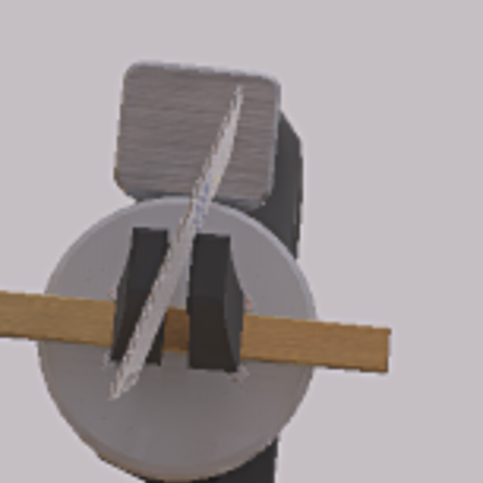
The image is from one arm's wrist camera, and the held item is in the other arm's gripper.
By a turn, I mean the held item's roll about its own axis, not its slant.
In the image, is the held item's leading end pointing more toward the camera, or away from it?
toward
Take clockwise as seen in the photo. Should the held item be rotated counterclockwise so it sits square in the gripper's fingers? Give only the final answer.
yes
